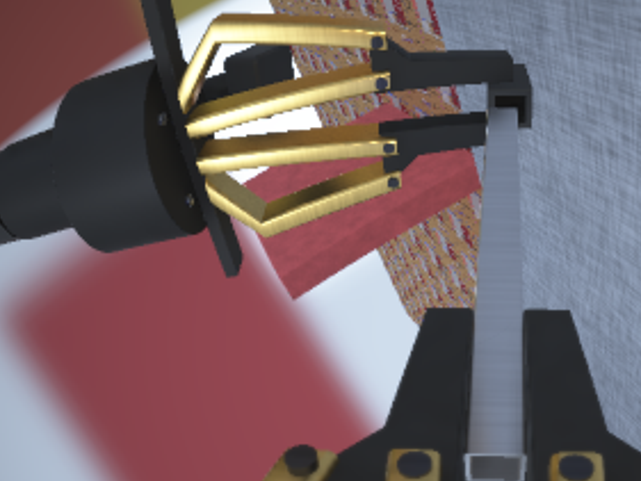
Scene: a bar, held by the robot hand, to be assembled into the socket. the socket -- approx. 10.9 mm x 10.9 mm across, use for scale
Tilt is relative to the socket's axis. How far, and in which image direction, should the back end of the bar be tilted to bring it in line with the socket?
3.4° to the right

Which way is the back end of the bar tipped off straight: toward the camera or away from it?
The back end is tipped away from the camera.

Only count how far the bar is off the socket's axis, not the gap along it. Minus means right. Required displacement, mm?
-3.5 mm
